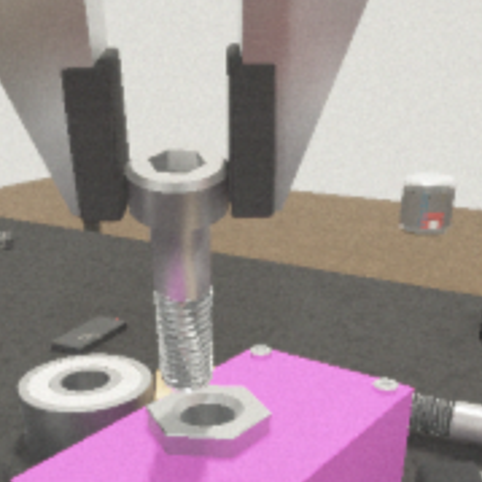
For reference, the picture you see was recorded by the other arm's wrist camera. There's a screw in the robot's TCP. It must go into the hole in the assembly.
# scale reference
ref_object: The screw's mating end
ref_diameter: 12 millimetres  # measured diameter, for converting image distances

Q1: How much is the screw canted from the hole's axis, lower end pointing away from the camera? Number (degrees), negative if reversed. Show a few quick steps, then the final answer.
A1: If it were straight, the screw would be seen about 65° from end-on
It's seen about 49° from end-on
Its tail end leans 65 - 49 = 16° toward the camera, so its lower end points away from the camera
So: 16
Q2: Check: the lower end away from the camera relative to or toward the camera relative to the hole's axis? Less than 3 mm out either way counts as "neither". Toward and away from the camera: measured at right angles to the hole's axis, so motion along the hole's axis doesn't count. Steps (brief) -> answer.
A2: Lower end at (187, 376), hole at (207, 408)
Gap along the axis ≈ 9.0 mm
Pushed straight in, it lands at (188, 411)
Its miss has a component of 2.3 px toward the camera
Scale that way ≈ 1.97 px/mm
Offset = 2.3 / 1.97 = 1.2 mm
So: neither
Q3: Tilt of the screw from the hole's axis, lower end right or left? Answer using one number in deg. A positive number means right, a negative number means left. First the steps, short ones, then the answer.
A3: Lower end at (187, 376)
30 mm back along its center line: (181, 260)
If it were straight, that would be at (180, 244)
The difference has a component of 0.6 px right
At about 4.98 px/mm, that's 0.6 / 4.98 = 0.1 mm
Its tail end leans asin(0.1 / 30) = 0° that way
So: 0
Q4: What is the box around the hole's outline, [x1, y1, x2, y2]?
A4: [179, 396, 235, 422]
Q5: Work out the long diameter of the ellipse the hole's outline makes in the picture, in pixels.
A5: 56
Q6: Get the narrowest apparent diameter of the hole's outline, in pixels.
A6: 26
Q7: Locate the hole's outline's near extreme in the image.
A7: (208, 422)
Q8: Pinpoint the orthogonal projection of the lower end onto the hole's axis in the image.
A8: (206, 373)
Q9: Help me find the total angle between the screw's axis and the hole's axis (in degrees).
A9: 16
